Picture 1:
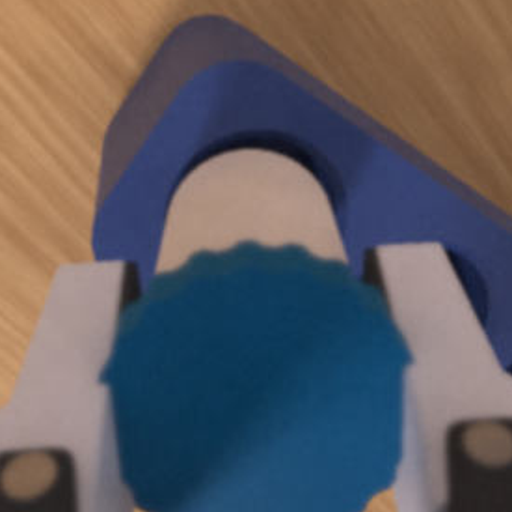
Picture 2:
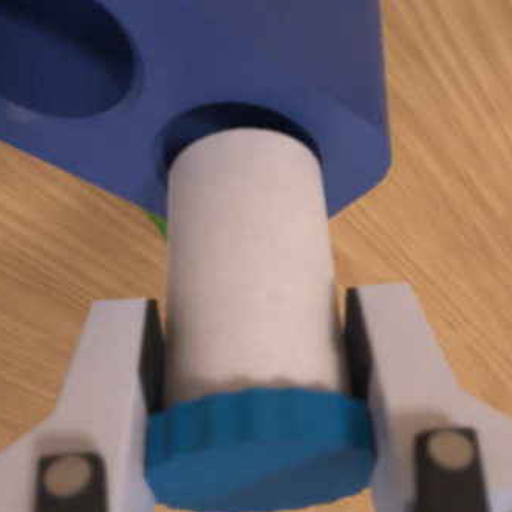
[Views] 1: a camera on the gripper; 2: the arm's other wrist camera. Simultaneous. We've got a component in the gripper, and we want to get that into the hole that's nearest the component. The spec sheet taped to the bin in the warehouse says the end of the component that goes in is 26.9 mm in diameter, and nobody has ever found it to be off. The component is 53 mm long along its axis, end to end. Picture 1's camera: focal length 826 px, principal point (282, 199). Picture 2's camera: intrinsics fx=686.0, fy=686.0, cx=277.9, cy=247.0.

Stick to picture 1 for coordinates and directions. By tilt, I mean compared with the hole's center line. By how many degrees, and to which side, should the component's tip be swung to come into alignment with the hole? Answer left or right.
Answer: 6 degrees, left

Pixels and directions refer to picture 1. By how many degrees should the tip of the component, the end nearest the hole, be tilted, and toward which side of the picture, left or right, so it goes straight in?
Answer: 6° to the left

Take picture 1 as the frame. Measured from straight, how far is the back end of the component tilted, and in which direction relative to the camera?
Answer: 3°, toward the camera

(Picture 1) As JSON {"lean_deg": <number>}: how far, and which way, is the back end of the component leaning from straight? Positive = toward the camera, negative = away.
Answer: {"lean_deg": 3}

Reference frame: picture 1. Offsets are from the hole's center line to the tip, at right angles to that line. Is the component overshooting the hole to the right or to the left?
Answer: left

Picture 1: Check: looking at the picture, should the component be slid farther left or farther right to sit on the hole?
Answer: Farther right
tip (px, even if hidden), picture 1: (250, 227)
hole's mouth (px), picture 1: (257, 219)
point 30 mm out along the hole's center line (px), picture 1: (289, 301)
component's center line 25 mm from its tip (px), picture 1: (253, 294)
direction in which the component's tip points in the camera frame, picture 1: [-0.06, -0.33, 0.94]
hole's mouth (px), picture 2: (236, 166)
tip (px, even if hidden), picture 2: (245, 178)
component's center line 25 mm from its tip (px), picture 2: (252, 300)
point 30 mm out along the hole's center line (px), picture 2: (222, 310)
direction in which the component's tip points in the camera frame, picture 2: [-0.07, -0.82, 0.57]
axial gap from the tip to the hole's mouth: 3 mm
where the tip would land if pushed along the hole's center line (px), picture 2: (246, 166)
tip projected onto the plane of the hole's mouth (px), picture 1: (247, 220)
